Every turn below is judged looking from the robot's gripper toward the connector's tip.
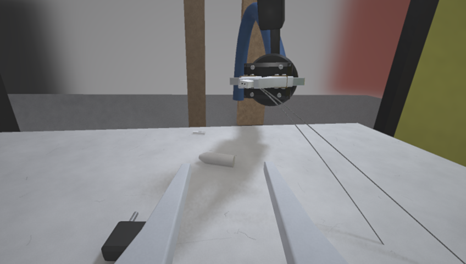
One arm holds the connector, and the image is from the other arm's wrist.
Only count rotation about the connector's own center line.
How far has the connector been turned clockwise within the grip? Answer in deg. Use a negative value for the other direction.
-10.3
